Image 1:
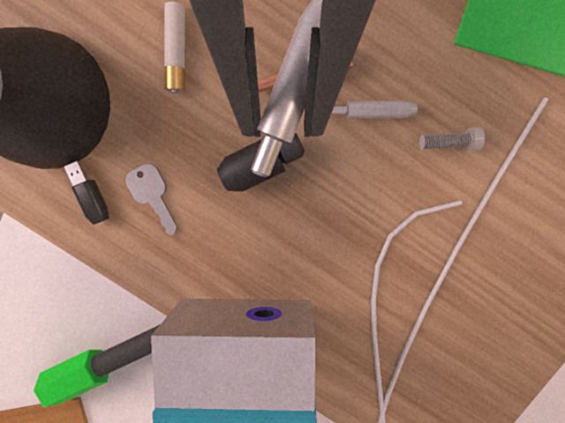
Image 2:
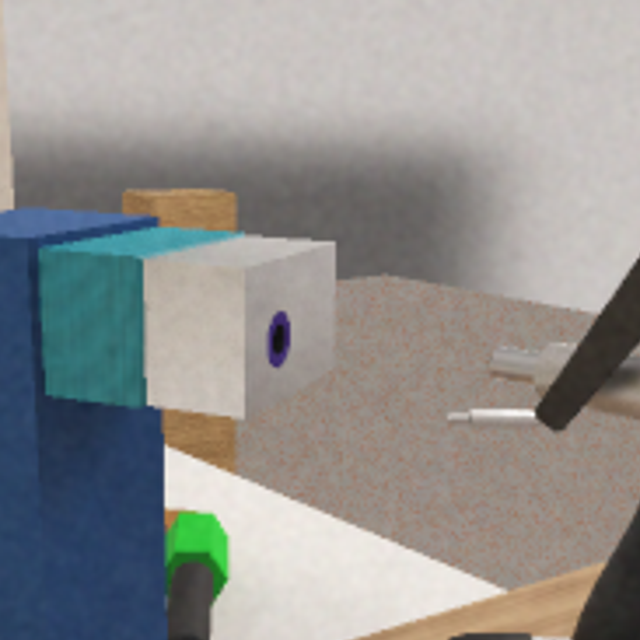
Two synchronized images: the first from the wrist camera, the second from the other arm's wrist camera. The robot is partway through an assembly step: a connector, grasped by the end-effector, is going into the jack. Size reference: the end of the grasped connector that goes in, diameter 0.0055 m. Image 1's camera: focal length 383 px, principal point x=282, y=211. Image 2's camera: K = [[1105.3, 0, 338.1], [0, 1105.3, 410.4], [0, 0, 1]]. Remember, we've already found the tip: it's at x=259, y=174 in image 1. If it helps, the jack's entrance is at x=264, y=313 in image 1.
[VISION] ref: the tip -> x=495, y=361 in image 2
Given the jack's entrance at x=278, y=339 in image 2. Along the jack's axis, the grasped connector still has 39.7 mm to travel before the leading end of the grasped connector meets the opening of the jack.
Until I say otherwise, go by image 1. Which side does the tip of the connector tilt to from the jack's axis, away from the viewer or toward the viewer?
Away
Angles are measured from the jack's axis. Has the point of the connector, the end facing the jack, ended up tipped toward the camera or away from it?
Away from it
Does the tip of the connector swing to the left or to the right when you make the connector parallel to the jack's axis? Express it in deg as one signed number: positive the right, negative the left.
22
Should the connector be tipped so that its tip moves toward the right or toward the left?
Its tip should move toward the right.
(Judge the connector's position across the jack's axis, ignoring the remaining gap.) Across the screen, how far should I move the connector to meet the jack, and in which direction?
1.1 mm to the right
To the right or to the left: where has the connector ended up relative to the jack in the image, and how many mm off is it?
To the left, 1.1 mm
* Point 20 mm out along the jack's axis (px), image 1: x=263, y=245
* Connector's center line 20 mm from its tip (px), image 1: x=286, y=103
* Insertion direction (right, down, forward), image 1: [0.00, 0.99, 0.13]
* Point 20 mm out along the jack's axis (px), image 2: x=383, y=350
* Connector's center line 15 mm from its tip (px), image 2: x=572, y=375
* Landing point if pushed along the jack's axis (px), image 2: x=281, y=338
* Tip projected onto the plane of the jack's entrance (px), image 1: x=260, y=313
